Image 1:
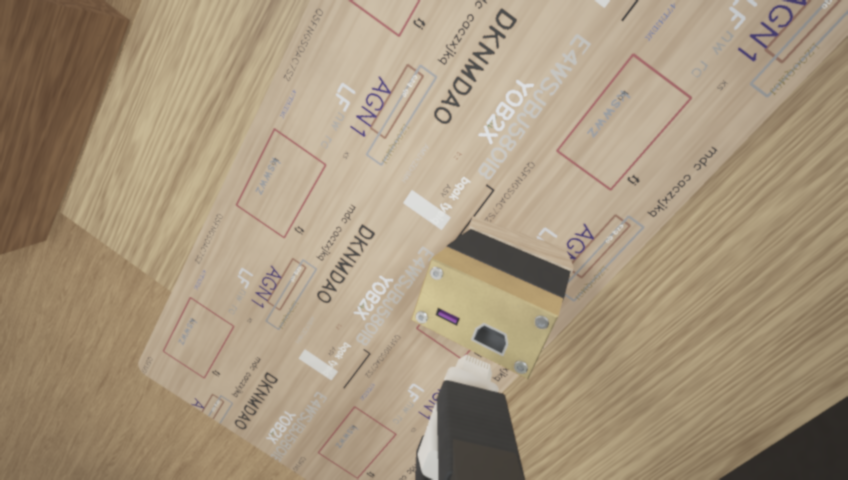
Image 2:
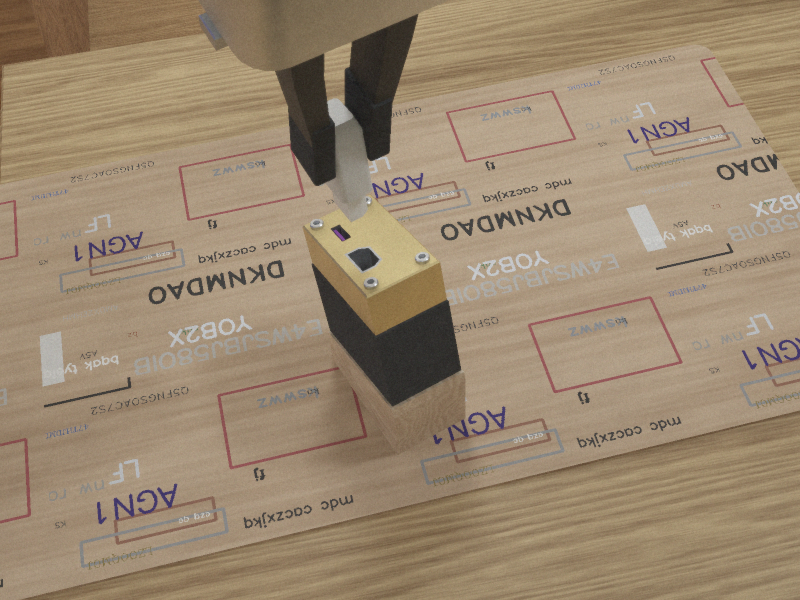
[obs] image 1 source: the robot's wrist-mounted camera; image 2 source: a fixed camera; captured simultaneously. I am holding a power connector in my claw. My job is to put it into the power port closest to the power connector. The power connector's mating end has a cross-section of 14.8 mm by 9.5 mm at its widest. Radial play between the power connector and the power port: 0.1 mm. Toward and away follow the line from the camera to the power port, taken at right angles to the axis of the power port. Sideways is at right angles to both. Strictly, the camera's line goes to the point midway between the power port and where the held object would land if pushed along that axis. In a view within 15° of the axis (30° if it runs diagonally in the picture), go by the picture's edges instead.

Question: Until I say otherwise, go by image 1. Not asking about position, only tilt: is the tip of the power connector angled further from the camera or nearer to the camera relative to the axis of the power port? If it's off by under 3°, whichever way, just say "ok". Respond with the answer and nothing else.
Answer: ok
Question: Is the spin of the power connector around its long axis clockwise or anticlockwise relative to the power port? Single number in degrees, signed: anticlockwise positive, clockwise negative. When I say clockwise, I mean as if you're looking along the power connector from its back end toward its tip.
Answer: 0
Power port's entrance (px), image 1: (490, 338)
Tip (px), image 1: (474, 368)
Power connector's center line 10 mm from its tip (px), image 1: (470, 382)
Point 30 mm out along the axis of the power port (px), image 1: (473, 370)
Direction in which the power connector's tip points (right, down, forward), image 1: [0.24, -0.30, 0.92]
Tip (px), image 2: (352, 207)
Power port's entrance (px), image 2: (364, 258)
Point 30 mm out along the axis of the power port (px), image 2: (351, 204)
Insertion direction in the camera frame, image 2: [0.16, 0.75, 0.64]
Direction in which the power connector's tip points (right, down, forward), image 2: [0.11, 0.65, 0.75]
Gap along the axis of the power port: 28.1 mm
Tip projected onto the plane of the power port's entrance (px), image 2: (364, 258)
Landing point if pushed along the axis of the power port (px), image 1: (490, 338)
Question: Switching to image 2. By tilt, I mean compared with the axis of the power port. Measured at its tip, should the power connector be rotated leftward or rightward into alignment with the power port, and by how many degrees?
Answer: Rightward, 2°
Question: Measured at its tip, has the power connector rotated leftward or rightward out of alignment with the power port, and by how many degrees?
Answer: Leftward, 2°
